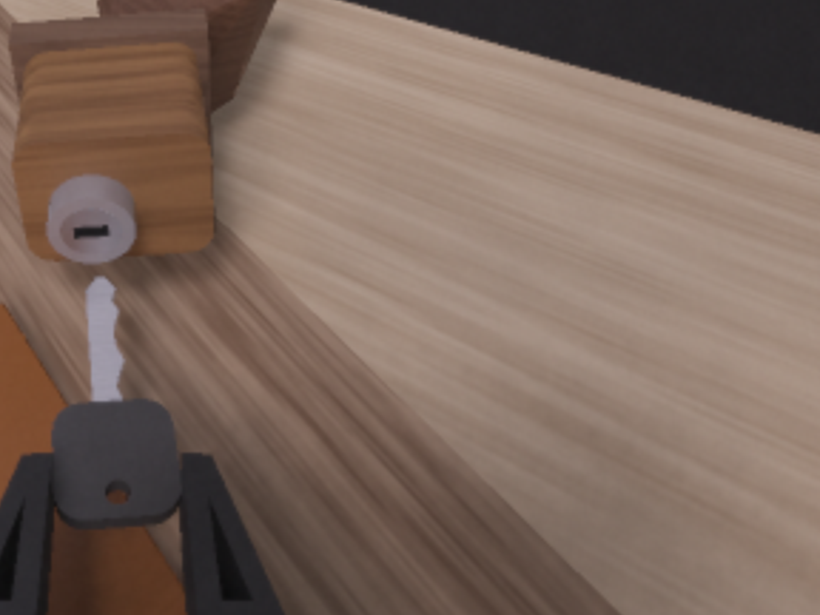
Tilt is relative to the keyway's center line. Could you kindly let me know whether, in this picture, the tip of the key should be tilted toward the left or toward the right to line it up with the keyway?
The tip should be tilted toward the right.
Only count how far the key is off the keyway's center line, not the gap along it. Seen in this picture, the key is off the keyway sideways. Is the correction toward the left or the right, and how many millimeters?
Toward the left, 2.0 mm
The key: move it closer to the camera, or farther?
Closer
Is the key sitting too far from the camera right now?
Yes
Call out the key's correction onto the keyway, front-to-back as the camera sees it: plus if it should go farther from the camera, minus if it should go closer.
-10.5 mm
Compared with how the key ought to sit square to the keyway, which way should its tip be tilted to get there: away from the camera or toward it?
Away from the camera
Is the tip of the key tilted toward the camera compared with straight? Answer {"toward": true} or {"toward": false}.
{"toward": true}
